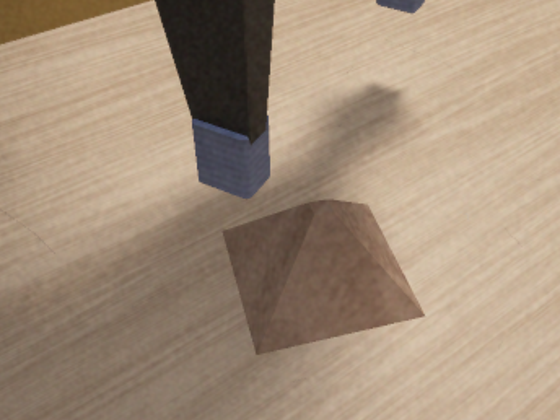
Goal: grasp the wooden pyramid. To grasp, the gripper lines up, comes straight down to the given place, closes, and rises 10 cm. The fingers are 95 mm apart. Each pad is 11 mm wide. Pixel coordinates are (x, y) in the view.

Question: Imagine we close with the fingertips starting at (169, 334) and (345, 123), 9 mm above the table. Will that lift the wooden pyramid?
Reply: No.
